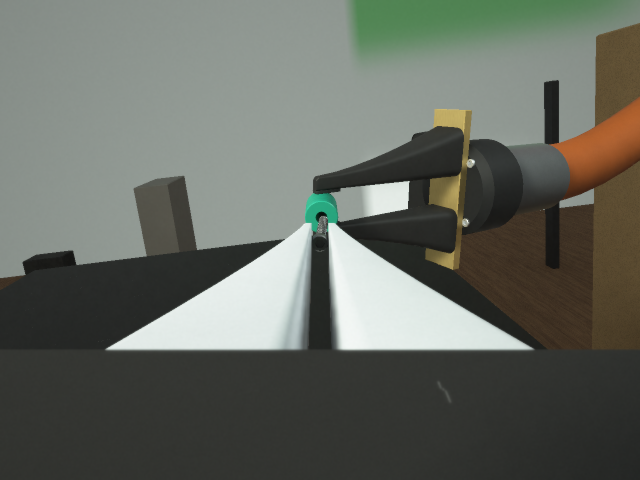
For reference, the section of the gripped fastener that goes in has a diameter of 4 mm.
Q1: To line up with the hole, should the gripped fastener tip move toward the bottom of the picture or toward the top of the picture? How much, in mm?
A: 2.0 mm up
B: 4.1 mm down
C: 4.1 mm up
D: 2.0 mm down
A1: B
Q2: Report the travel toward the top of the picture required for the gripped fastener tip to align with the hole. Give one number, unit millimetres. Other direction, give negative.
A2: -4.1
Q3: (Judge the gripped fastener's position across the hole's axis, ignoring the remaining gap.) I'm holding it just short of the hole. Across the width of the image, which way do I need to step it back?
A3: To the left.
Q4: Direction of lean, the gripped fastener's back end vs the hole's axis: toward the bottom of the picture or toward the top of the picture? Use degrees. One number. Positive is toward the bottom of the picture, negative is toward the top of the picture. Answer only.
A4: 0
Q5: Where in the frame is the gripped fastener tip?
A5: (323, 220)
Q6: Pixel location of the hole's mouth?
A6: (321, 217)
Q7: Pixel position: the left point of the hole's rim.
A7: (315, 217)
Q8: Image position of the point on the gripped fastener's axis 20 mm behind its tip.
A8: (321, 233)
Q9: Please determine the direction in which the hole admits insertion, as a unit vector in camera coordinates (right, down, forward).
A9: [0.00, -0.29, 0.96]
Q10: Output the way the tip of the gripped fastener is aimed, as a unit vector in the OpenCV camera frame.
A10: [0.05, -0.29, 0.96]
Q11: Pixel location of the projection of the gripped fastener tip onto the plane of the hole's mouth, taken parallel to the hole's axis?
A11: (323, 208)
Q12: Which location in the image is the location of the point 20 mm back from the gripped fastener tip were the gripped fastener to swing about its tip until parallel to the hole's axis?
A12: (323, 233)
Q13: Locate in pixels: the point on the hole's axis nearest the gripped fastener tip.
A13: (321, 230)
